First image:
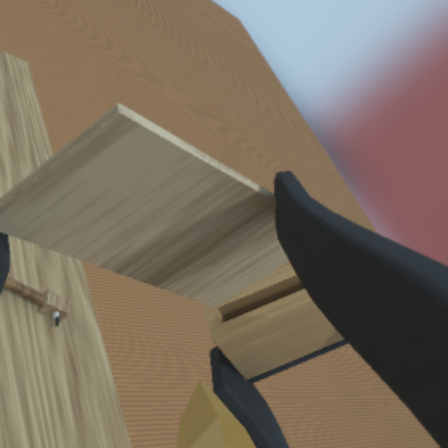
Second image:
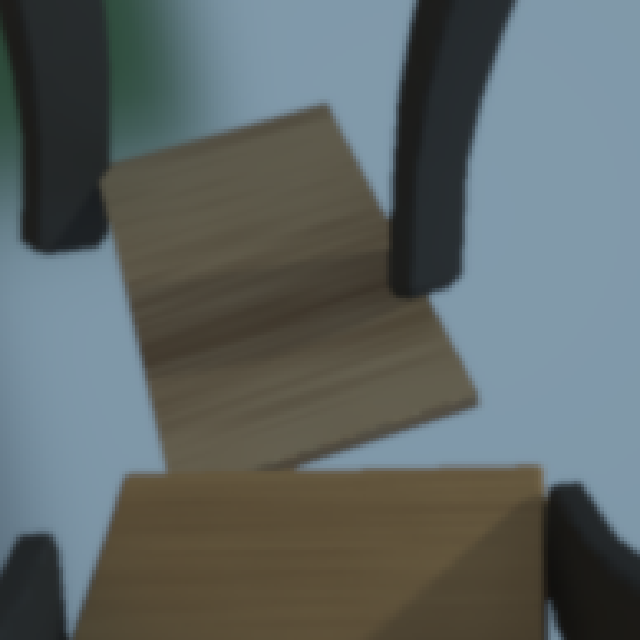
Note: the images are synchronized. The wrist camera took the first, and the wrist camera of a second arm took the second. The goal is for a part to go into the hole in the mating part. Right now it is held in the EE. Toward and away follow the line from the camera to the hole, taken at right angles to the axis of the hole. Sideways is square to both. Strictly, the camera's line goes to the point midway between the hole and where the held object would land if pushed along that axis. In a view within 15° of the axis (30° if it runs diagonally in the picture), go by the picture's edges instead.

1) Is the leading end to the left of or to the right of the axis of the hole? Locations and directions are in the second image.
Left
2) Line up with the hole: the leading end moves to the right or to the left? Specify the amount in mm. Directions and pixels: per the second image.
1.8 mm right
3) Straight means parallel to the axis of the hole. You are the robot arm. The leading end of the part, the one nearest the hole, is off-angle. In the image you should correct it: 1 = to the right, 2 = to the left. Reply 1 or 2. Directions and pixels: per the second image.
2
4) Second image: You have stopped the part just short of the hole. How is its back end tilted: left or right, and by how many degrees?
Left, 21°
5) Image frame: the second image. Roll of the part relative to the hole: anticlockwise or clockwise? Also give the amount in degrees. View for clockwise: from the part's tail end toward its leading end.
2° clockwise
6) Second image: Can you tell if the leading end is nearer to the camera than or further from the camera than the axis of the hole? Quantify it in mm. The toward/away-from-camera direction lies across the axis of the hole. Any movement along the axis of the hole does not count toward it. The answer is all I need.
2.0 mm further
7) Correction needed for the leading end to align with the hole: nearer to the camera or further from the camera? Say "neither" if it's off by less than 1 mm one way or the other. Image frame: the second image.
Nearer
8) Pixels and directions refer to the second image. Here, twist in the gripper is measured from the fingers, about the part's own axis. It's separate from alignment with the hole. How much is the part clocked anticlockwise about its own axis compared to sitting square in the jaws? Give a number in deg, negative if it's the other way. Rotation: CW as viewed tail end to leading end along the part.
7
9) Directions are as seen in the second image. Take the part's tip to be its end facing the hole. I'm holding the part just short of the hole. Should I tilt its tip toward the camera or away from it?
Away from the camera.
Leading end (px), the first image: (270, 267)
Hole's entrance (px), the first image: (289, 286)
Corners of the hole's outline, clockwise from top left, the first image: (216, 308), (356, 249), (363, 264), (220, 323)
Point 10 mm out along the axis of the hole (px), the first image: (280, 270)
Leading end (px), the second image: (330, 450)
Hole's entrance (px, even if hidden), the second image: (336, 504)
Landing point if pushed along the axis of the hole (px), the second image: (320, 513)
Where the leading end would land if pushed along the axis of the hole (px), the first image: (279, 284)
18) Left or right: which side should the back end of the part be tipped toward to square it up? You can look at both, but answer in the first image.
Right
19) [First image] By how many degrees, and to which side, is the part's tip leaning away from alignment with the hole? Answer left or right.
22 degrees, right
